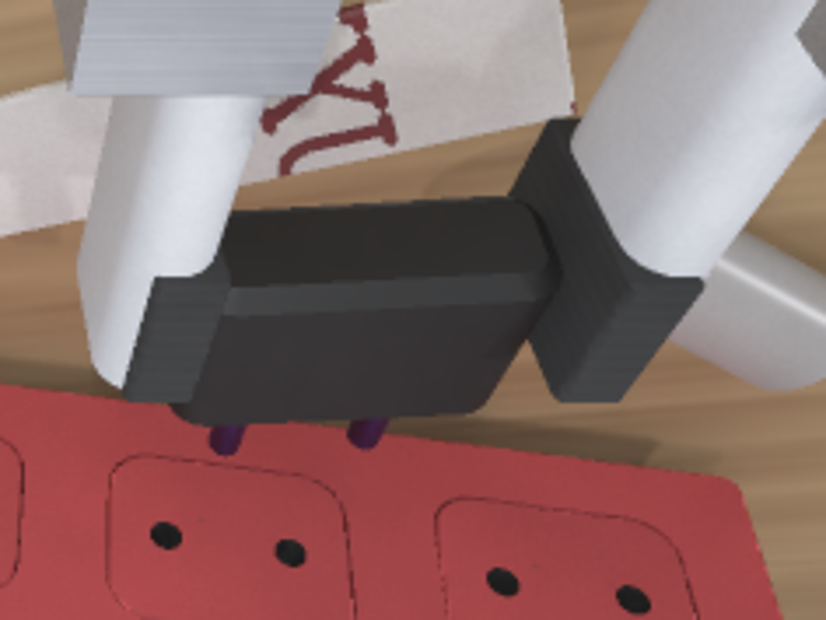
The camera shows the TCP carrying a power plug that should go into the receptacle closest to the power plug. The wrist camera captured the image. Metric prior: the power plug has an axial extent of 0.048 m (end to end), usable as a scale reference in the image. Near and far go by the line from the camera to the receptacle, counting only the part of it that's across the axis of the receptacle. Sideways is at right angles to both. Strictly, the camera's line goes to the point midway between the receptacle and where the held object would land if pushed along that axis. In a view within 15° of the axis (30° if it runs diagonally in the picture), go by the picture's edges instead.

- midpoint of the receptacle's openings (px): [228, 544]
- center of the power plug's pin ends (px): [292, 440]
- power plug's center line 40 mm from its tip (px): [358, 281]
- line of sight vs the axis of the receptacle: 34 deg
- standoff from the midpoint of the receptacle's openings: 29.2 mm
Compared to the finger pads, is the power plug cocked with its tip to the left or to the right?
right
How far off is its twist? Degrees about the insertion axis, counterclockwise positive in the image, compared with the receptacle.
+9
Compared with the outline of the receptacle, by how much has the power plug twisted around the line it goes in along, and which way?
Anticlockwise, 9°.
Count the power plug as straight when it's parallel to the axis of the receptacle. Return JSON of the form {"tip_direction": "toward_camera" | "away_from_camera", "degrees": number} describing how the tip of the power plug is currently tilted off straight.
{"tip_direction": "away_from_camera", "degrees": 8}
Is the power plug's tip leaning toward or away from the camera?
It's leaning away from the camera.
